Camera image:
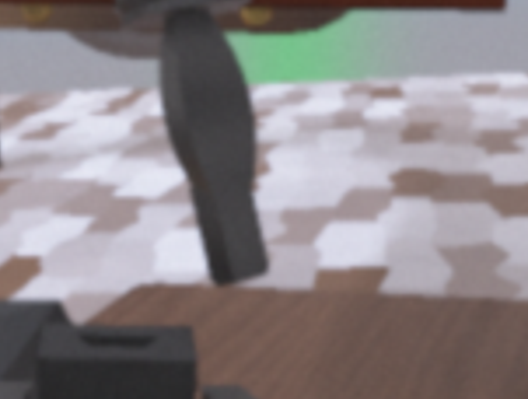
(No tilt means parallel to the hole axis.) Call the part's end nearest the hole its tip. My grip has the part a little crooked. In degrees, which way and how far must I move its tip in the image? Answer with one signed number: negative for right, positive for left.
15°

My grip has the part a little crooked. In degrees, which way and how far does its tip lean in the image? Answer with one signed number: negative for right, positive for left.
-15°

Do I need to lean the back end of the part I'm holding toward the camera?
Yes.

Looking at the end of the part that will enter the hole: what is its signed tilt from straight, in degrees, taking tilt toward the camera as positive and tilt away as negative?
13°

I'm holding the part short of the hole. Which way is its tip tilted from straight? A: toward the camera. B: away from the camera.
A

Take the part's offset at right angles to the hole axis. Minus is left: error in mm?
14.0 mm

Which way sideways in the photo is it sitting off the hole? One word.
right

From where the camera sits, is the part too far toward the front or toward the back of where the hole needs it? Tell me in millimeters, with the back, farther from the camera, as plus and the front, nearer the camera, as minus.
+16.0 mm

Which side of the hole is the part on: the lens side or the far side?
the far side

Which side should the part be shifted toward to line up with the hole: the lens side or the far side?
the lens side
